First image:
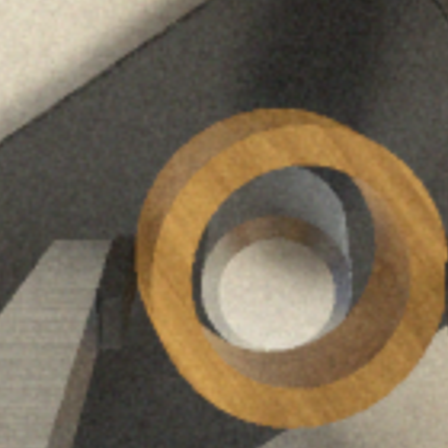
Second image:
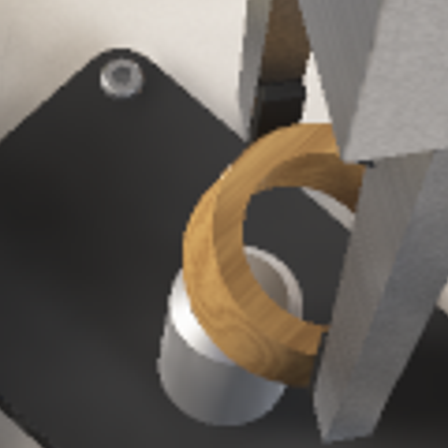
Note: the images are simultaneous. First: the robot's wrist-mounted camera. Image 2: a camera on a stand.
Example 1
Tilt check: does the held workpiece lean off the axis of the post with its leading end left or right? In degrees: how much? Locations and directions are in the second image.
Left, 12 deg
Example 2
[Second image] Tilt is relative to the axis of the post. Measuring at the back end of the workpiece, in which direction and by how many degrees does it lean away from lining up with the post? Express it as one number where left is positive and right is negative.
-12°
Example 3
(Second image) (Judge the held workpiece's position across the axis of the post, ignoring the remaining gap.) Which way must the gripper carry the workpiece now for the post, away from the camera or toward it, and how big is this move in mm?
Toward the camera, 3.1 mm.
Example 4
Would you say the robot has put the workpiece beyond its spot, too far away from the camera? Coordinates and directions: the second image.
Yes
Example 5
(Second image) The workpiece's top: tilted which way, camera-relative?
Toward the camera.
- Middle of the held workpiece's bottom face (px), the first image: (274, 247)
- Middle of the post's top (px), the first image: (276, 294)
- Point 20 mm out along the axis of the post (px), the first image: (275, 370)
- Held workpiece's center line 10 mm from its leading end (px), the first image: (294, 267)
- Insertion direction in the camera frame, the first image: [0.00, -0.18, 0.98]
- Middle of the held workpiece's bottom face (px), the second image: (296, 270)
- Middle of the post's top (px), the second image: (238, 297)
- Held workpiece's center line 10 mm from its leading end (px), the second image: (319, 248)
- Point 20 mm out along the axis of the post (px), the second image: (253, 225)
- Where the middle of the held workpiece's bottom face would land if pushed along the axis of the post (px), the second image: (292, 287)
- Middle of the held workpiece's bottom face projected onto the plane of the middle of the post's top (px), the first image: (275, 232)
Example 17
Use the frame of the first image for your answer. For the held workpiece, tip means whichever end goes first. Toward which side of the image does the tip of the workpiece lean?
Left
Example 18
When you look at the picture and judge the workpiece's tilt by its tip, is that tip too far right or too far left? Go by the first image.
The tip is too far left.
